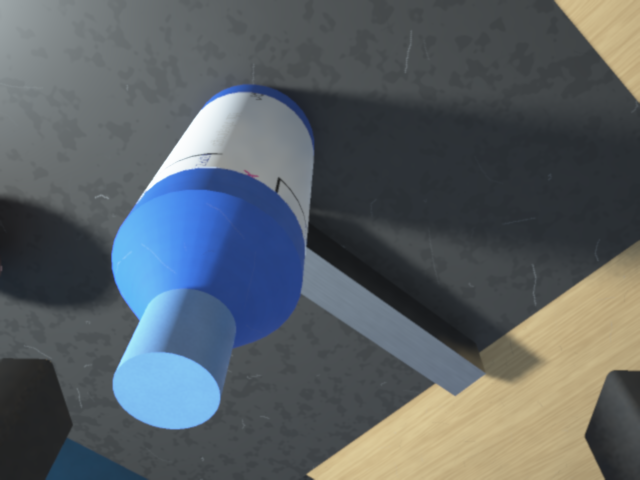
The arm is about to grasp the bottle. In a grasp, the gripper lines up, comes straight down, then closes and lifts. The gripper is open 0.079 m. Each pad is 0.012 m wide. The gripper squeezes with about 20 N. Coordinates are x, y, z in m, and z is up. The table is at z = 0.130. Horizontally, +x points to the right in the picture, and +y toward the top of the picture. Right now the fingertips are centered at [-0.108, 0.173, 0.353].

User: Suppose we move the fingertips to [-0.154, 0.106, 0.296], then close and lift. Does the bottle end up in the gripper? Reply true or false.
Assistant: false
